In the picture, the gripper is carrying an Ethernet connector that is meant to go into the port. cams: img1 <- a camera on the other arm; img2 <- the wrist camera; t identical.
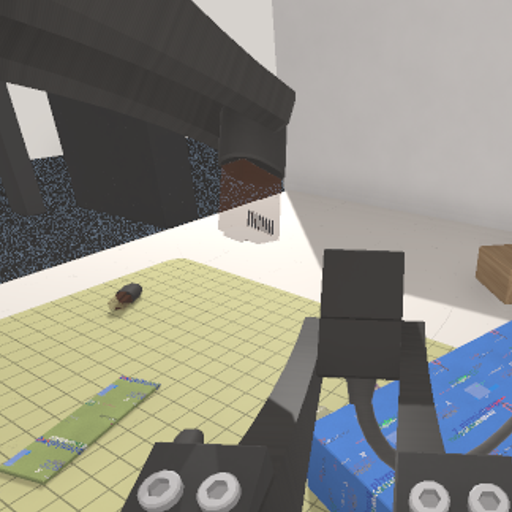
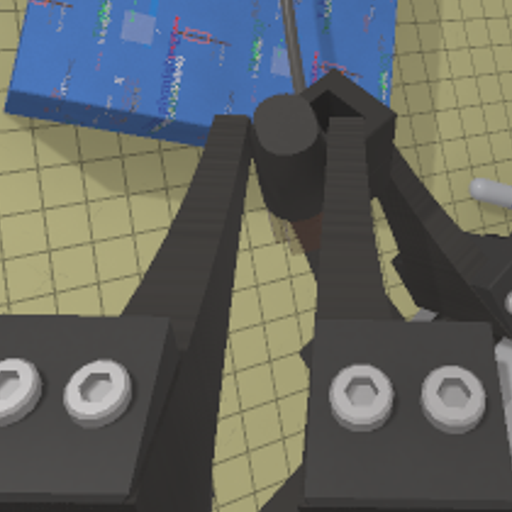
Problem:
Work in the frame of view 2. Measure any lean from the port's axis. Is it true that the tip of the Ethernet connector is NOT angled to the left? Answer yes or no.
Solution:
yes
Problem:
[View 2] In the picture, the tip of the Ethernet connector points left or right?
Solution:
right
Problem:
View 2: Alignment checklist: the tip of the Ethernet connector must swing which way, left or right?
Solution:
left
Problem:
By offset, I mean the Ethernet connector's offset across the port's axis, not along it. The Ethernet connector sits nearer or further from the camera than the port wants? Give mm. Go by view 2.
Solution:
Nearer, 28 mm.
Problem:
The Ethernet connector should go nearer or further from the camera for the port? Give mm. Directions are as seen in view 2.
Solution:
Further, 28 mm.
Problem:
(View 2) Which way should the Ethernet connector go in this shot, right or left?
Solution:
It should go right.
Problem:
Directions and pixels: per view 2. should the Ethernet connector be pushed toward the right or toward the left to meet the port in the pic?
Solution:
toward the right
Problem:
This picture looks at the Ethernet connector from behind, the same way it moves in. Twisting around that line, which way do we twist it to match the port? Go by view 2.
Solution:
Counterclockwise.
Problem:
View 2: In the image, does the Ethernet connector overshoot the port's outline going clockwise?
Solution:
Yes.
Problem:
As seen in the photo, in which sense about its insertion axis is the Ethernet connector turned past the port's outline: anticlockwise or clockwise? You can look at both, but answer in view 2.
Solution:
clockwise
